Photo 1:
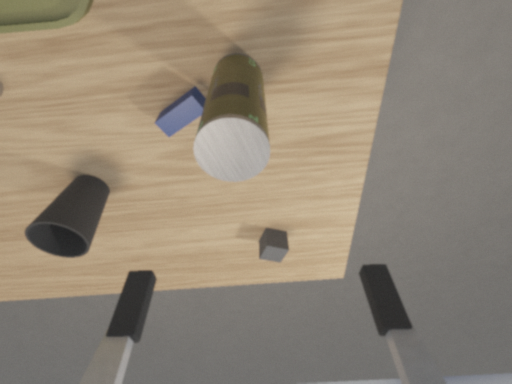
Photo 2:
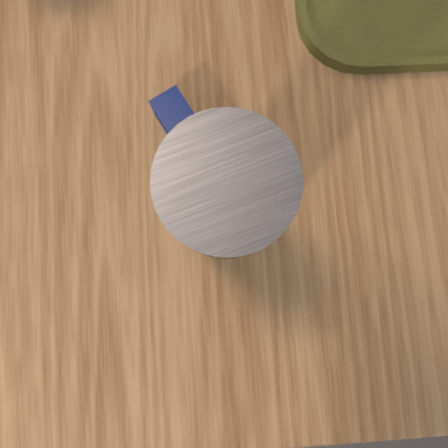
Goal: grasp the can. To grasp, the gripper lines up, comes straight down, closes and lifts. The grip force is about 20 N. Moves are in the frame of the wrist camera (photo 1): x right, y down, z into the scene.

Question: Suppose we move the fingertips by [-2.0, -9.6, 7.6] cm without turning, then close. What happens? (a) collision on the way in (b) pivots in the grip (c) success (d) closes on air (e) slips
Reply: e
